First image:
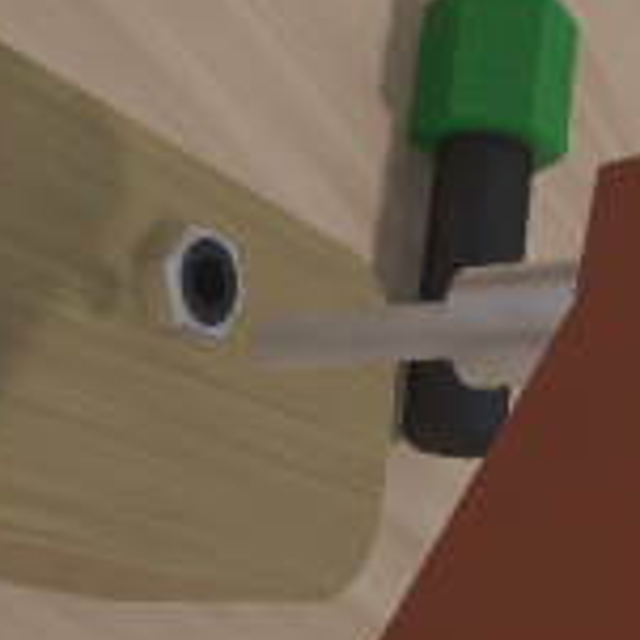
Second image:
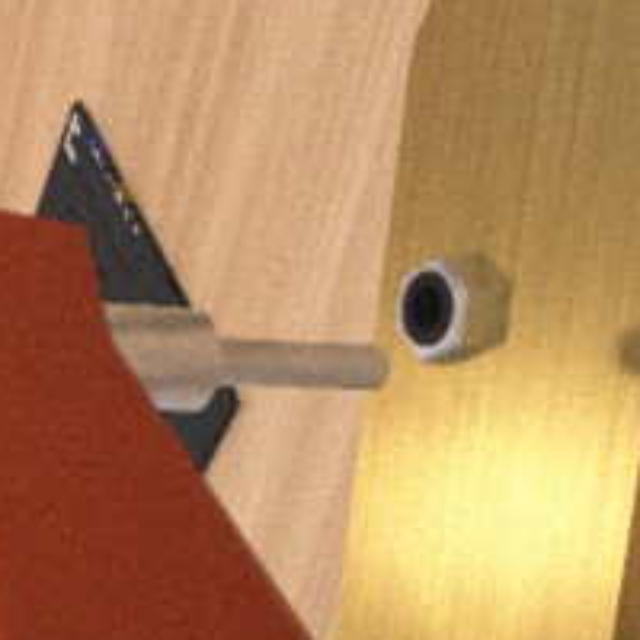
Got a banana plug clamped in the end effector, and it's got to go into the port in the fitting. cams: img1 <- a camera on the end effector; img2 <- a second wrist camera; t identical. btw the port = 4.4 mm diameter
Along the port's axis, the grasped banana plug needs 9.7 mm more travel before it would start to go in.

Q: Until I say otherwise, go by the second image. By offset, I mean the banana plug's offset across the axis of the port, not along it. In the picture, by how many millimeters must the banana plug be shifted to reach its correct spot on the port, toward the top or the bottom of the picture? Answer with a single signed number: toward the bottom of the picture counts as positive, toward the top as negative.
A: -6 mm
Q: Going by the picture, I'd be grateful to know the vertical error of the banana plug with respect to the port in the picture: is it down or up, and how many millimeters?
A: Down, 6 mm
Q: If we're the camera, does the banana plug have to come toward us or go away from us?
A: away from us
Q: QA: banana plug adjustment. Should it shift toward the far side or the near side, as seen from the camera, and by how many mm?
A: Far side, 7 mm
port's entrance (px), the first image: [209, 281]
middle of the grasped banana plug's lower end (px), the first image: [262, 343]
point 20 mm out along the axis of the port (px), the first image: [422, 261]
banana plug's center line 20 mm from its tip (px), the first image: [499, 325]
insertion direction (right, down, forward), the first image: [-0.92, 0.09, 0.38]
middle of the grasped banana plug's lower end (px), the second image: [380, 368]
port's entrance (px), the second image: [427, 308]
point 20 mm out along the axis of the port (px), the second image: [238, 297]
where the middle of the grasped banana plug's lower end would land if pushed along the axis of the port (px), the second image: [473, 372]
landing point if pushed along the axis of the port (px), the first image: [158, 351]
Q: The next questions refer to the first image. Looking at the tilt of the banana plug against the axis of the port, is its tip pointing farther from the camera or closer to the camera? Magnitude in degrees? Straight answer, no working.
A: 0.0 degrees
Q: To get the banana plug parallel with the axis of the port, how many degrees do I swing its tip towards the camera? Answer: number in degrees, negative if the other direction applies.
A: 0.0
